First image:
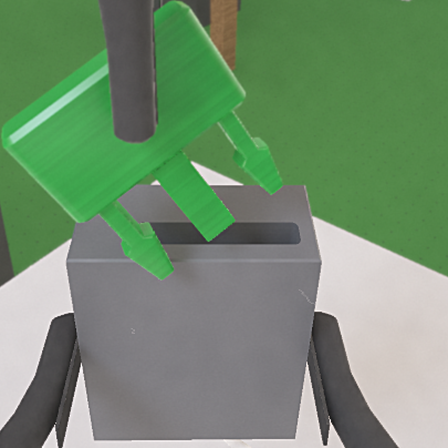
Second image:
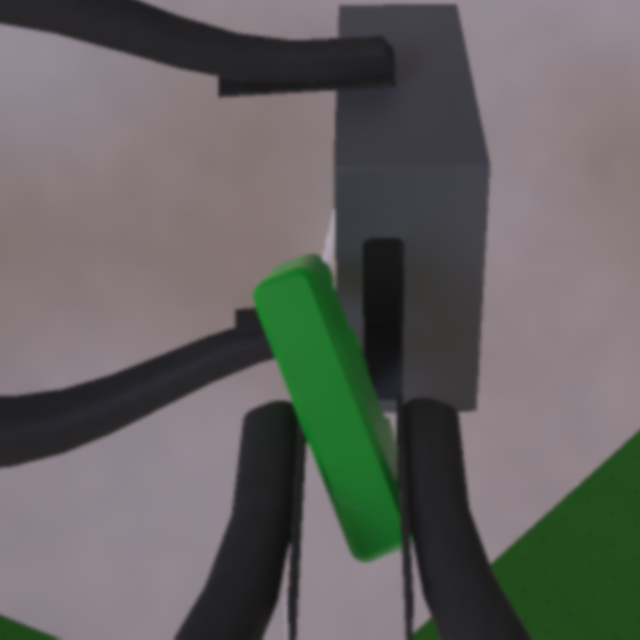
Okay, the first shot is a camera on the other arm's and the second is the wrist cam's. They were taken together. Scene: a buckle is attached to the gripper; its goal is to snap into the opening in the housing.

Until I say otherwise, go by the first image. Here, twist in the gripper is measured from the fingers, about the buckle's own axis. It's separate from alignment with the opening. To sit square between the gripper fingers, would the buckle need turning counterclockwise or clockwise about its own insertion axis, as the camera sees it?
Clockwise
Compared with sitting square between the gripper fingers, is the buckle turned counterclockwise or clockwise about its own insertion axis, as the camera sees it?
Counterclockwise
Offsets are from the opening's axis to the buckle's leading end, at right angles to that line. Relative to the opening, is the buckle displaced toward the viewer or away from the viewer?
Toward the viewer
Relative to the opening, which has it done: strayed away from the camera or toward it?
toward
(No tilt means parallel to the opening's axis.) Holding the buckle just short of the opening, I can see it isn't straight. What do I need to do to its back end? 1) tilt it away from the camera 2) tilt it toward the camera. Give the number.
1
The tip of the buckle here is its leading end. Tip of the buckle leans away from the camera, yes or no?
Yes
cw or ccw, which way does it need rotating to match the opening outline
cw
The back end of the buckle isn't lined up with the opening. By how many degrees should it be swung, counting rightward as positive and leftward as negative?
+31°
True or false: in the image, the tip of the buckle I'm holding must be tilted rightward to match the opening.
False
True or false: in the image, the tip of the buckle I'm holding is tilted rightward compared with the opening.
True
